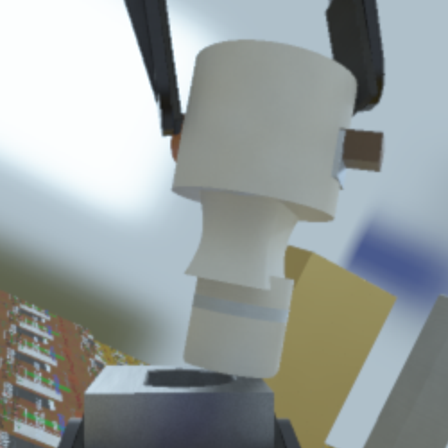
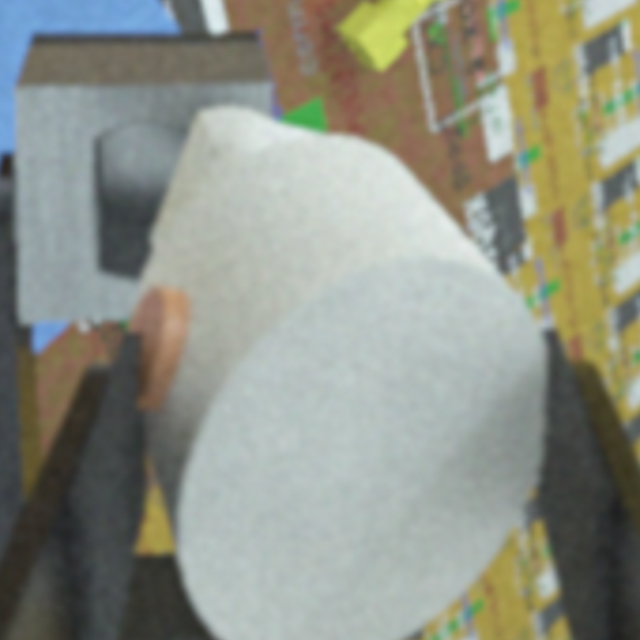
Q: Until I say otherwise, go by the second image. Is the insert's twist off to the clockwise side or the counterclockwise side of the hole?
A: clockwise

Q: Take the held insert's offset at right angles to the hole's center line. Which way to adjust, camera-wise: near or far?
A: Far.

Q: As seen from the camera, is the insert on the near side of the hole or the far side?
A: near

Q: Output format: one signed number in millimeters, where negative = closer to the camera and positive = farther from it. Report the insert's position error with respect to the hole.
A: -3

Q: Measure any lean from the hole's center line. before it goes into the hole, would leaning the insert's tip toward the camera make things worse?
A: yes

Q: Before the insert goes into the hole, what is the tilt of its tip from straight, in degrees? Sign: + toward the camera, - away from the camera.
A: +2.1°

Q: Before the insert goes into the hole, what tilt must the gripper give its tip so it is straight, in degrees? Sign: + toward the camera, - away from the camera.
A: -2.1°

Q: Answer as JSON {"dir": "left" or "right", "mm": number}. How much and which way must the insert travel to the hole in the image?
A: {"dir": "left", "mm": 11}

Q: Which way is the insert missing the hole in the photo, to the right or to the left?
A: It's missing it to the right.

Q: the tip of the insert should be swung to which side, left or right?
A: right

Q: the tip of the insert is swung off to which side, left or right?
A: left
